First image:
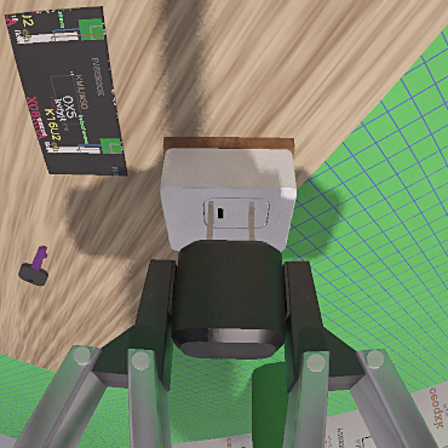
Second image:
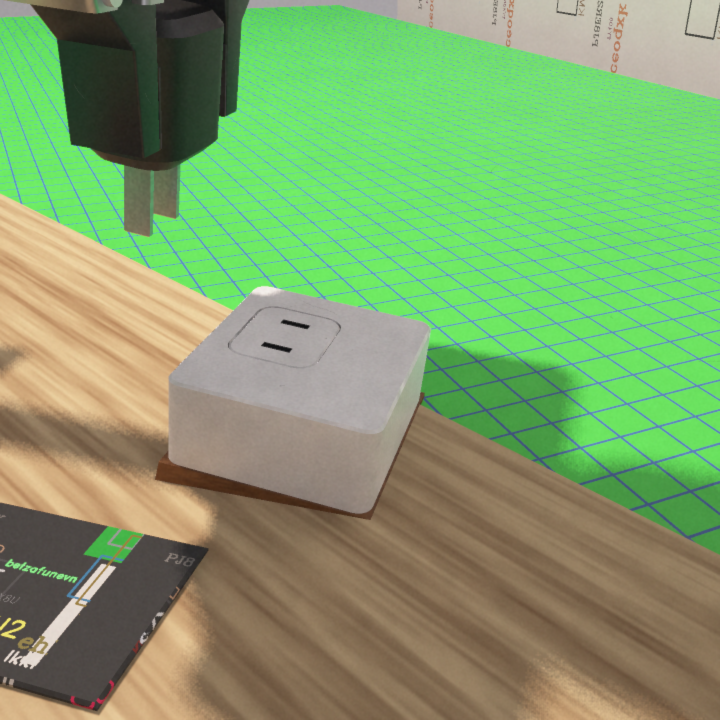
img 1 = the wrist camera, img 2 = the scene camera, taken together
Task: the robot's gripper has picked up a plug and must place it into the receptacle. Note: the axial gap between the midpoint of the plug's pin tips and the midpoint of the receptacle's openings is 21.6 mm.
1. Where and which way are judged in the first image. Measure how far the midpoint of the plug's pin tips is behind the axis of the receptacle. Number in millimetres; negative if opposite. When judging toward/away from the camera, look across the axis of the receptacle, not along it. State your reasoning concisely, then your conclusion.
The first image: tip at (231, 206), receptacle at (236, 213)
The second image: tip at (152, 224), receptacle at (286, 335)
Let g be the gap along the axis, d the offset away from the first image's camera, and s the offset to the right in the first image
s ≈ -1.8 mm
In the first image it looks -2.3 mm out along the axis: 0.81 g + 0.59 d = -2.3
In the second image it looks -32.5 mm across the axis (right is positive): 0.95 d + 0.3 s = -32.5
Solving: g = 21.7 mm, d = -33.6 mm
Final answer: -33.6

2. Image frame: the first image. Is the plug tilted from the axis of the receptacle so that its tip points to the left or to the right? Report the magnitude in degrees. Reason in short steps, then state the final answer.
Tip at (231, 206)
30 mm back along its center line: (229, 293)
If it were straight, that would be at (230, 291)
The difference has a component of 0.9 px to the left
At about 3.57 px/mm, that's 0.9 / 3.57 = 0.3 mm
Its rear end leans asin(0.3 / 30) = 1° that way, so its tip points to the right
Final answer: right, 1°

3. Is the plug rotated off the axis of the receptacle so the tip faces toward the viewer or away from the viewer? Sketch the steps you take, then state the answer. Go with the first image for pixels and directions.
Tip at (231, 206)
30 mm back along its center line: (229, 293)
If it were straight, that would be at (230, 291)
The difference has a component of 1.7 px away from the viewer
At about 1.51 px/mm, that's 1.7 / 1.51 = 1.1 mm
Its rear end leans asin(1.1 / 30) = 2° that way, so its tip points toward the viewer
Final answer: toward
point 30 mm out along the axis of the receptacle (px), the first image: (235, 278)
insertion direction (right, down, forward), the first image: [0.01, -0.75, 0.66]
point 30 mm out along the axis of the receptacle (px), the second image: (295, 215)
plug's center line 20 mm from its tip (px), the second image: (153, 139)
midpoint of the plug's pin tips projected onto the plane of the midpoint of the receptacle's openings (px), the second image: (153, 308)
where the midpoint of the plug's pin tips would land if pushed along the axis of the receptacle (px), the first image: (231, 157)
